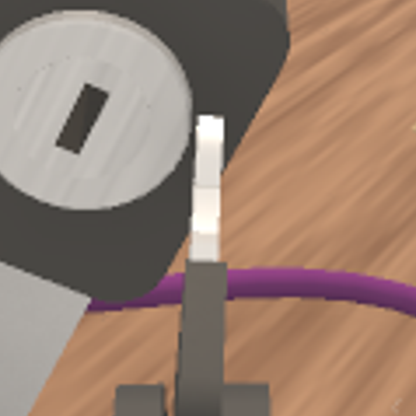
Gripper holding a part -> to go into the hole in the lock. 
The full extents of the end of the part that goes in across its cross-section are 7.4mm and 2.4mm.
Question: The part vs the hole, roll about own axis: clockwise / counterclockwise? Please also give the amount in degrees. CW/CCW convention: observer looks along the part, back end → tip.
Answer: 22° counterclockwise

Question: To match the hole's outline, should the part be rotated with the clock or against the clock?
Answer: with

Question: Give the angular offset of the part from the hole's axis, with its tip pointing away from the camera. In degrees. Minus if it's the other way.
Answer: -14

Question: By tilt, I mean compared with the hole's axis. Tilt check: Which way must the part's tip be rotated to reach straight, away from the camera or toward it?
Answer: The tip must be rotated 14° away from the camera.

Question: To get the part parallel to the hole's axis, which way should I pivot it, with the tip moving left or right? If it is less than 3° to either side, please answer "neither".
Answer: neither

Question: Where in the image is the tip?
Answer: (209, 124)

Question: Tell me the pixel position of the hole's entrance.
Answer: (82, 119)

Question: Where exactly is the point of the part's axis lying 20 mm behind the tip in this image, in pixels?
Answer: (202, 280)

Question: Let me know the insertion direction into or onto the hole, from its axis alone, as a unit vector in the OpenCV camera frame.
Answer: [0.01, -0.45, 0.89]

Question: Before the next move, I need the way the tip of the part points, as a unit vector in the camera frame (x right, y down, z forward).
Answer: [0.04, -0.66, 0.75]

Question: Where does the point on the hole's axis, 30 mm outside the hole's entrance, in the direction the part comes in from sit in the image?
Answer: (55, 297)

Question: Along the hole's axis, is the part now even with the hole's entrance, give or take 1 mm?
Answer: yes

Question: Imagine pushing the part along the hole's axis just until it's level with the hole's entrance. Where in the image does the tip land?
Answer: (209, 122)
